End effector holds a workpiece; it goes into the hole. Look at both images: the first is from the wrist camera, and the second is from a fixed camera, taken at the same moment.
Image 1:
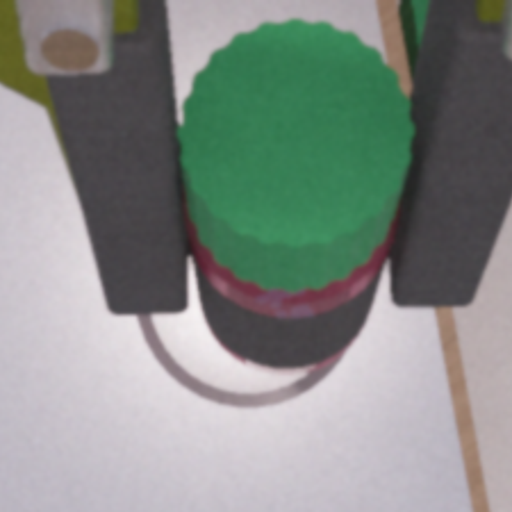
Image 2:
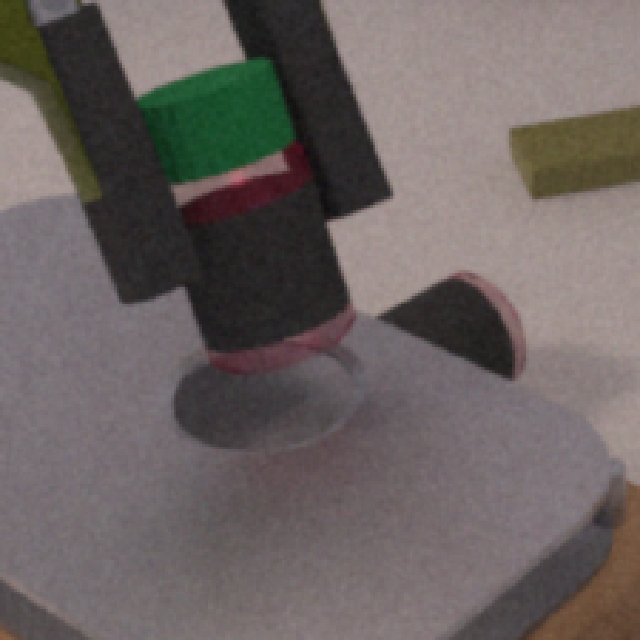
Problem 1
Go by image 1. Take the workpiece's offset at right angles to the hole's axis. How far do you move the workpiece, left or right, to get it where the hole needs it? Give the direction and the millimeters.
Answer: 4.9 mm left
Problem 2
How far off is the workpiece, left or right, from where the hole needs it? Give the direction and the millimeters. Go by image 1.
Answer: 4.9 mm right
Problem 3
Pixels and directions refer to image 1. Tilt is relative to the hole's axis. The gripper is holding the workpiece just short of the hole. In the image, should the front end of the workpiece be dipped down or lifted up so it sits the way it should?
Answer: up
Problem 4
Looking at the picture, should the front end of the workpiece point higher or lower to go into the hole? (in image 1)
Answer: higher
